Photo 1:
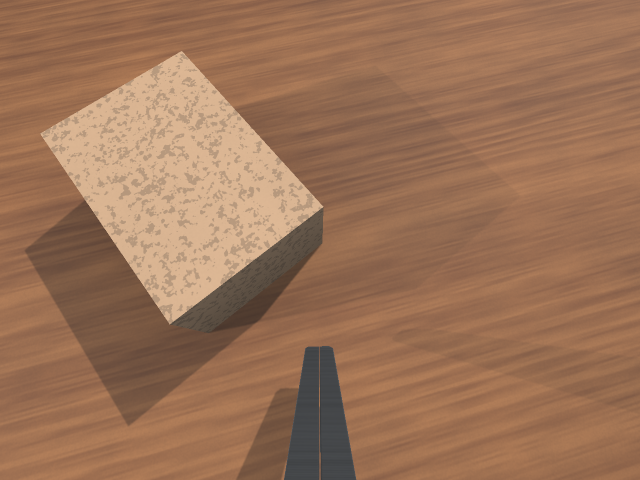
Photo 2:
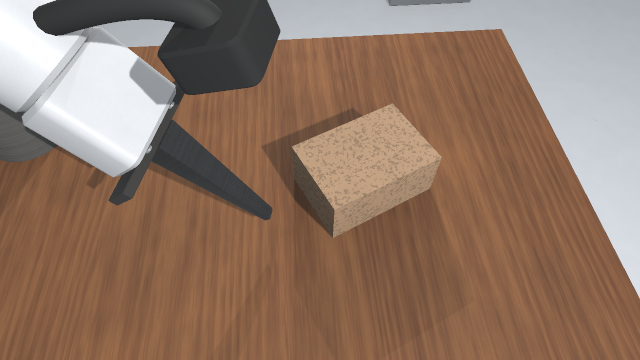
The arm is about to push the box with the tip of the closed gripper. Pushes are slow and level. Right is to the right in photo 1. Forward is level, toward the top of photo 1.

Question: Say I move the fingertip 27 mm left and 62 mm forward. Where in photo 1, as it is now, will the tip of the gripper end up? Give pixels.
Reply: (255, 196)

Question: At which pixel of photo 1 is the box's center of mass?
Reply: (195, 193)

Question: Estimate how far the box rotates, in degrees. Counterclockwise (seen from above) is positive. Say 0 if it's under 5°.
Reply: 18

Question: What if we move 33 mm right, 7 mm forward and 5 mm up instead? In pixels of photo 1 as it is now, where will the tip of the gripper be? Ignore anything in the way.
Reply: (410, 328)

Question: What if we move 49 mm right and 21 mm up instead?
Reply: (476, 348)

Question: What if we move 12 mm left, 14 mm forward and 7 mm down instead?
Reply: (289, 313)

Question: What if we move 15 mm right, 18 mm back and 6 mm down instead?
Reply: (360, 402)

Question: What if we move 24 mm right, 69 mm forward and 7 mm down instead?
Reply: (374, 187)
